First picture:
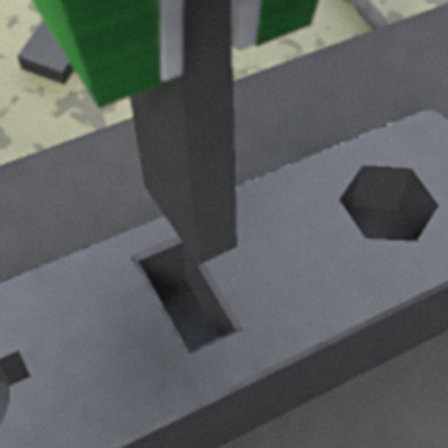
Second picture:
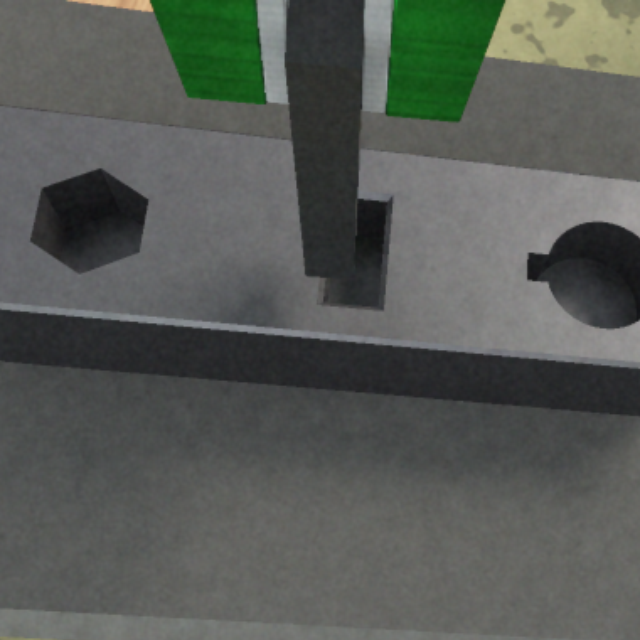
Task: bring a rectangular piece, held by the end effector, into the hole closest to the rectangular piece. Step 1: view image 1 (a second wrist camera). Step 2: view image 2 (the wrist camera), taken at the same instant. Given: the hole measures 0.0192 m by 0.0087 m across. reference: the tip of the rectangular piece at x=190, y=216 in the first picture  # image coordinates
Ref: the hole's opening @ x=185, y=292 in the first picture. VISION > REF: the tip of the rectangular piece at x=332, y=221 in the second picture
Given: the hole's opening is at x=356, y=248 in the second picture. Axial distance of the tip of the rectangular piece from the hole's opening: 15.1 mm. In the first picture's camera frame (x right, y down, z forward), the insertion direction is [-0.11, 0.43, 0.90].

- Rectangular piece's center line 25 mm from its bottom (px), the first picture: x=178, y=96
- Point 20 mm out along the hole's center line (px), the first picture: x=182, y=225
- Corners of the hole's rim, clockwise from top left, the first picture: x=137, y=258, x=183, y=238, x=235, y=327, x=188, y=349
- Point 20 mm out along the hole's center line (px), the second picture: x=357, y=181
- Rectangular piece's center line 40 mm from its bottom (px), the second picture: x=329, y=54
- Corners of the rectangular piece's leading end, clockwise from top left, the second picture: x=312, y=165, x=359, y=169, x=353, y=279, x=305, y=276
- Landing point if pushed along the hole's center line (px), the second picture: x=333, y=268
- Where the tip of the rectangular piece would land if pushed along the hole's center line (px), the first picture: x=192, y=266

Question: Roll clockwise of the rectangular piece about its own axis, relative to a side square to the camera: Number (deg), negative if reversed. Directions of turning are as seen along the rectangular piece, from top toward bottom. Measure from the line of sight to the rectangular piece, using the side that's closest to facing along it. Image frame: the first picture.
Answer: -24

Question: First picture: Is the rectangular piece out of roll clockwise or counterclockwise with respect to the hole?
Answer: Counterclockwise

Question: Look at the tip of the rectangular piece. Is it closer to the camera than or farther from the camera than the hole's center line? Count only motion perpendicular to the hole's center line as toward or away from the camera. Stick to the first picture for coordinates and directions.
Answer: Farther

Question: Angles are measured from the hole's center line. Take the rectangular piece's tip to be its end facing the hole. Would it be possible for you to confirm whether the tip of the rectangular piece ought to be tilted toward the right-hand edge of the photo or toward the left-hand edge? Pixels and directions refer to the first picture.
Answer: It ought to be tilted toward the left-hand edge.

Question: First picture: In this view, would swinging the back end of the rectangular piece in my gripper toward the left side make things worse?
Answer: Yes

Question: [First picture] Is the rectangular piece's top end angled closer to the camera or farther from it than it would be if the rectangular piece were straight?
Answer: It's angled farther from the camera.

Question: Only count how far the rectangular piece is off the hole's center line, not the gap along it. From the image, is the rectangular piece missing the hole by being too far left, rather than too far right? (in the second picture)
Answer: Yes
